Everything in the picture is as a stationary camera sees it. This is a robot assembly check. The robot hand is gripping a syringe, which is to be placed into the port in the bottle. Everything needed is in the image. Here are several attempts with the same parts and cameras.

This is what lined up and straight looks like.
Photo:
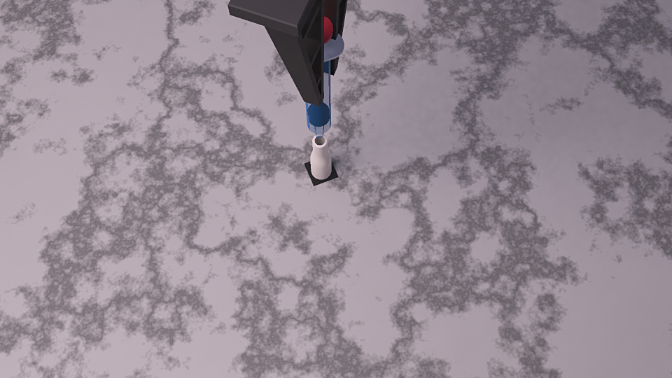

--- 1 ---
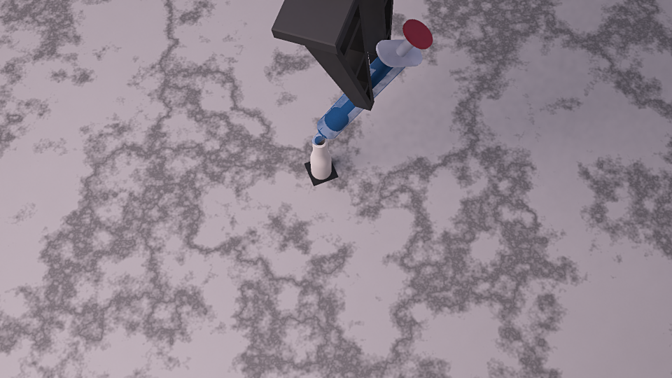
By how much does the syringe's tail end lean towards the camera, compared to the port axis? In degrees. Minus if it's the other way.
-6
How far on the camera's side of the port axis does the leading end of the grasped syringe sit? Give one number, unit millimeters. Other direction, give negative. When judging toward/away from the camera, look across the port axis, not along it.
+1.5
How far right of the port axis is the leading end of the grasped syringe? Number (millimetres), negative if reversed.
-2.7
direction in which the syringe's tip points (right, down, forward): [-0.48, 0.43, 0.76]
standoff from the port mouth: 1.7 mm

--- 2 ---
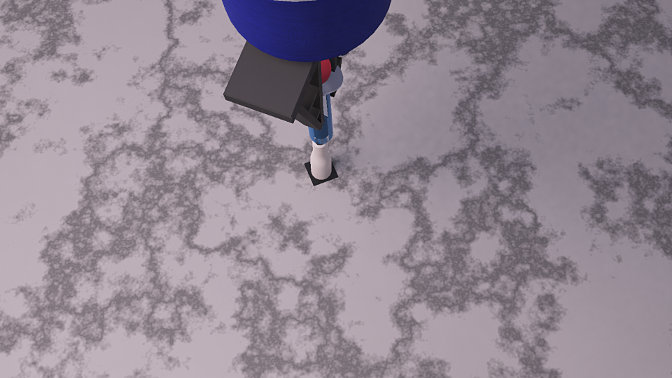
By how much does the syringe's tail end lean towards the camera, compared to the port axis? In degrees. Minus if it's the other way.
+8
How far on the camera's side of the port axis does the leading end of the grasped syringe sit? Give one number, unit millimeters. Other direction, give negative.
+0.5
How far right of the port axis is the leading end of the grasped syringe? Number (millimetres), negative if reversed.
+1.3
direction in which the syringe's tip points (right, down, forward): [0.02, 0.24, 0.97]
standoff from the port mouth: 0.5 mm

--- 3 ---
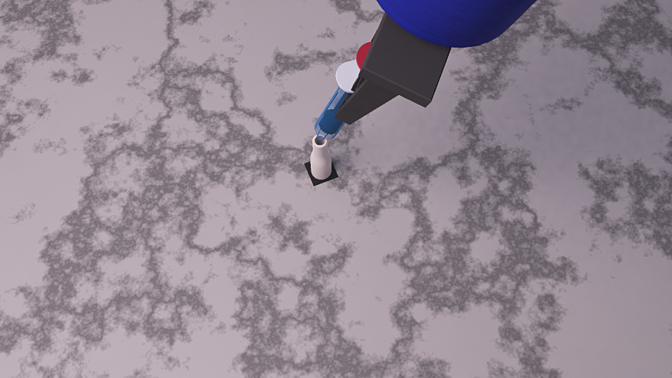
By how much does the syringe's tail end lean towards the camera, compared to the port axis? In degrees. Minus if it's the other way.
+7
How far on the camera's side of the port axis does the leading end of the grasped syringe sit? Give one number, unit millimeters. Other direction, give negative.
+2.3
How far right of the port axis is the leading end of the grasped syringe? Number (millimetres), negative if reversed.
+0.3
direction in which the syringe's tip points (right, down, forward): [-0.25, 0.25, 0.94]
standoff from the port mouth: 8.9 mm
